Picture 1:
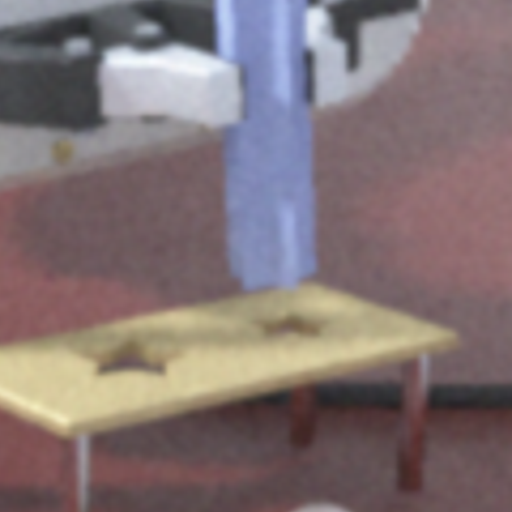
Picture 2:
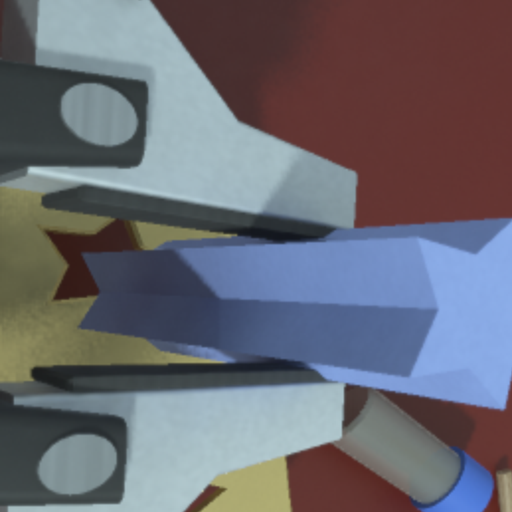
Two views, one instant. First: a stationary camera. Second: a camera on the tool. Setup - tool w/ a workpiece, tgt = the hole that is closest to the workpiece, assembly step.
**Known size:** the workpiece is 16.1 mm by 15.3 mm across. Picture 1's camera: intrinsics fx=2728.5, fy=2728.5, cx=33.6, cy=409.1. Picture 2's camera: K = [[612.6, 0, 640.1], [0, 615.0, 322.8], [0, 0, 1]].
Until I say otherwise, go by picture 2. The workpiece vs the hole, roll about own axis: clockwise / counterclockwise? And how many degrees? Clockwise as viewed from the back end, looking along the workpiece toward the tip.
7° clockwise

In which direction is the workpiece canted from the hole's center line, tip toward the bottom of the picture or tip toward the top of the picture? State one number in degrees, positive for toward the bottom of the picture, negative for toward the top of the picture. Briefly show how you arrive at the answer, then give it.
Tip at (142, 294)
50 mm back along its center line: (343, 304)
If it were straight, that would be at (338, 259)
The difference has a component of 45.1 px toward the bottom of the picture
At about 10.46 px/mm, that's 45.1 / 10.46 = 4.3 mm
Its back end leans asin(4.3 / 50) = 5° that way, so its tip points toward the top of the picture
Answer: -5
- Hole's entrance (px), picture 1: (290, 324)
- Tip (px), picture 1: (271, 278)
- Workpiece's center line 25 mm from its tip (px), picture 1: (266, 150)
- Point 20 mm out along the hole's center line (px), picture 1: (294, 223)
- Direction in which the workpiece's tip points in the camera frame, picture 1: [0.07, 0.93, 0.37]
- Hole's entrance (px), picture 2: (111, 264)
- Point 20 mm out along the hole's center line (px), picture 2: (164, 250)
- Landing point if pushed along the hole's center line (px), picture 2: (116, 299)
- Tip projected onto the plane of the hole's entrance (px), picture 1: (270, 329)

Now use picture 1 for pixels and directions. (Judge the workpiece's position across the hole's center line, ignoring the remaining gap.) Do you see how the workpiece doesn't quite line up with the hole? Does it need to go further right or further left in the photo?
It needs to go further right.

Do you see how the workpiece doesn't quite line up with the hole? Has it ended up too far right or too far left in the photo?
It's ended up too far left.

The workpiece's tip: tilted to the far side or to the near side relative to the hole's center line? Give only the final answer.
Far side
